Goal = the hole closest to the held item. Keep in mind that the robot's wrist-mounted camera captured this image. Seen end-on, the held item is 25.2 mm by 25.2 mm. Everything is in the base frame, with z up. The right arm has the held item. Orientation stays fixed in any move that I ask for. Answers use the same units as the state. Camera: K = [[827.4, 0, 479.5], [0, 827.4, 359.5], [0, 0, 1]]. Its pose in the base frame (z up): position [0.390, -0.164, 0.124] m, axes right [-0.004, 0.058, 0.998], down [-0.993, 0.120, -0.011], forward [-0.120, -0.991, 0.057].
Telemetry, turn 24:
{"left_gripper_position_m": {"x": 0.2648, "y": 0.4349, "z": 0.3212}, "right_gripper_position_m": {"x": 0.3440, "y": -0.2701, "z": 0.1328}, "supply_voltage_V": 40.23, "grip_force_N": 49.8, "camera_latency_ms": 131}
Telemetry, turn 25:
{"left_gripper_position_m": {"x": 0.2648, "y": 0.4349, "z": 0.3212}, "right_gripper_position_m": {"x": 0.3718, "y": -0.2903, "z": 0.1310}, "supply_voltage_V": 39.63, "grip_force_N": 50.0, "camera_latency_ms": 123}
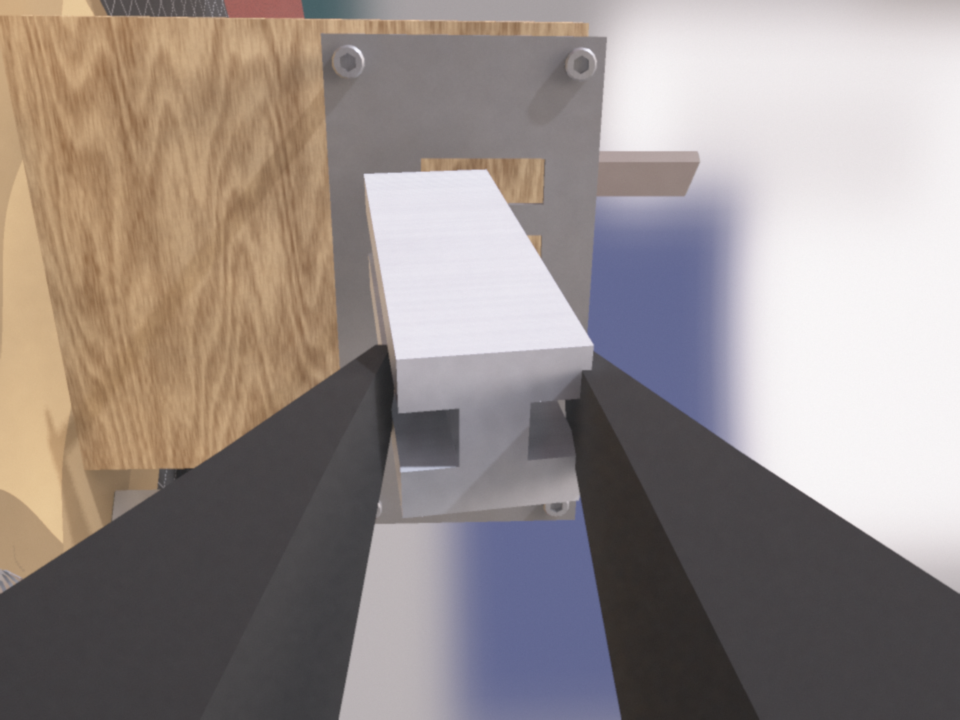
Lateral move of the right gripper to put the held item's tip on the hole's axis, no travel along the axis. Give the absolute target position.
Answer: {"x": 0.3712, "y": -0.2905, "z": 0.1436}
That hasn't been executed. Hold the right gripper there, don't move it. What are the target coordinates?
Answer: {"x": 0.3718, "y": -0.2903, "z": 0.1310}
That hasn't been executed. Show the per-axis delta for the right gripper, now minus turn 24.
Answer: {"x": 0.0278, "y": -0.0202, "z": -0.0018}
